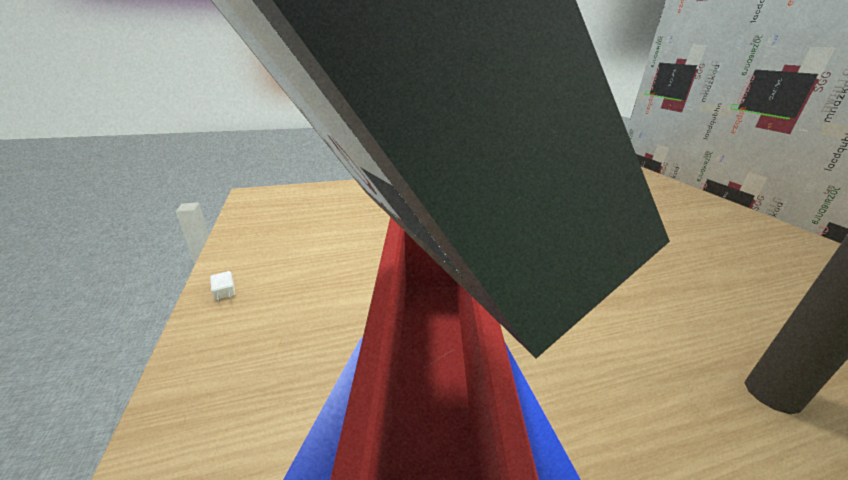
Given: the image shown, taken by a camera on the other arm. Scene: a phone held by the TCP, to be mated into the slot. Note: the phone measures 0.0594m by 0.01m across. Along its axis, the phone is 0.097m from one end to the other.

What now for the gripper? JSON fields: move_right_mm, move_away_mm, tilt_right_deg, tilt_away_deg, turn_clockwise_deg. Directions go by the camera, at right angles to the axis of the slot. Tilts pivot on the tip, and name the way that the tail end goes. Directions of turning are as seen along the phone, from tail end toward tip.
{"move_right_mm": -0.1, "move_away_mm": 6.5, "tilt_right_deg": 34, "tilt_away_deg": 1, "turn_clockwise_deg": 23}
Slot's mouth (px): (432, 300)
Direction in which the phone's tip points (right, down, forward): [0.56, 0.73, 0.40]
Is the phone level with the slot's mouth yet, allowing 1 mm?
No
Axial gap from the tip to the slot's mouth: 20 mm
